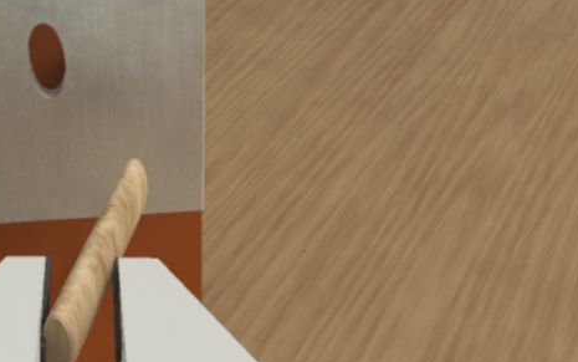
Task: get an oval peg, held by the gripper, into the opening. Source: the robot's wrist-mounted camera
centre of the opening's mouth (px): [46, 61]
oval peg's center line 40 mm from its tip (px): [70, 323]
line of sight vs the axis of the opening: 26°
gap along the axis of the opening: 21.9 mm
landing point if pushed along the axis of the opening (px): [129, 132]
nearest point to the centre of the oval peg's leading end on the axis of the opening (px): [42, 113]
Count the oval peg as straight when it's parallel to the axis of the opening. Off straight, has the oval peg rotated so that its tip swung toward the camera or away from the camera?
Toward the camera
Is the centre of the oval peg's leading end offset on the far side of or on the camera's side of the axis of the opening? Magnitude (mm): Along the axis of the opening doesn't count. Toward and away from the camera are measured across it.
far side, 17.2 mm
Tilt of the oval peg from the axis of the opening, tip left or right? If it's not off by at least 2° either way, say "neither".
right
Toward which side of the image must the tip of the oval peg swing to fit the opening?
Left
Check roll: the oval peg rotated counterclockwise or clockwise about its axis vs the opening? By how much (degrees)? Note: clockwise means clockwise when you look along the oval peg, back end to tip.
clockwise, 5°
